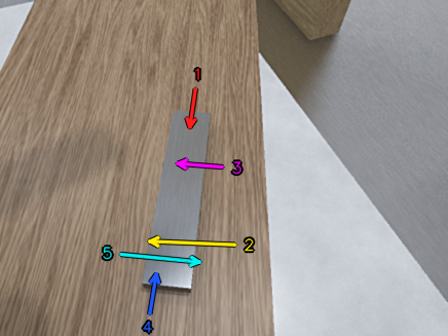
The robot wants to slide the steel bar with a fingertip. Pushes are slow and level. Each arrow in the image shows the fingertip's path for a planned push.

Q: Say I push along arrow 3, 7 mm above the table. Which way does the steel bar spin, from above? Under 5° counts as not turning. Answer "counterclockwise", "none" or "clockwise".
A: counterclockwise
